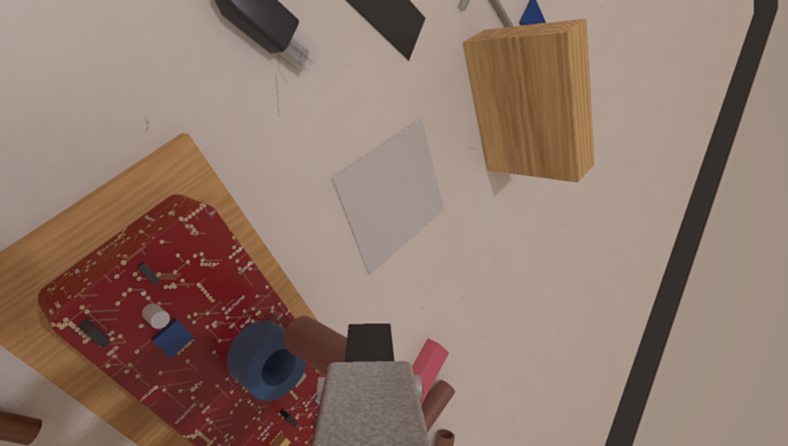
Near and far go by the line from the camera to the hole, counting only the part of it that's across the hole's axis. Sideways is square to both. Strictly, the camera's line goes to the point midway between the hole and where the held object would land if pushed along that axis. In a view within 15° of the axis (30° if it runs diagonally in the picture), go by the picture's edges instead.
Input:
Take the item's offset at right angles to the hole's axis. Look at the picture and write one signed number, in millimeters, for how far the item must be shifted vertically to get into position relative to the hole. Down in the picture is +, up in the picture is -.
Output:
+13.7 mm
